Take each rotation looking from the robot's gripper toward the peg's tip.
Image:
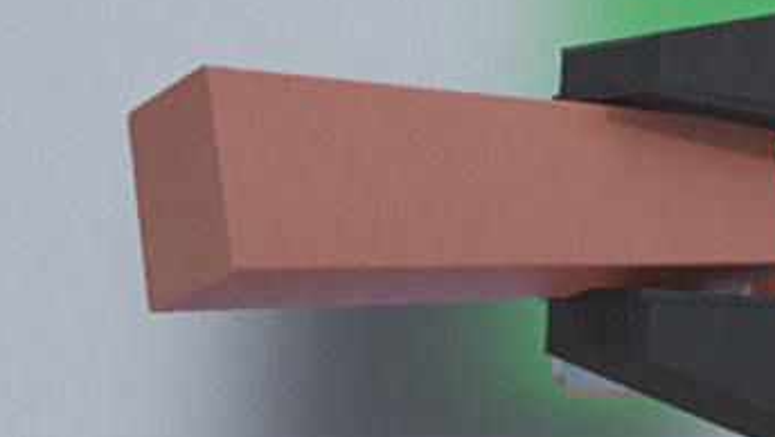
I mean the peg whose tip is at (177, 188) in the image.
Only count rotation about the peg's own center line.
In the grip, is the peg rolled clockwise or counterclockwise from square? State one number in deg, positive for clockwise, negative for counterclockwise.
+17
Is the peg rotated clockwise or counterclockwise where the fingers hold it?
clockwise
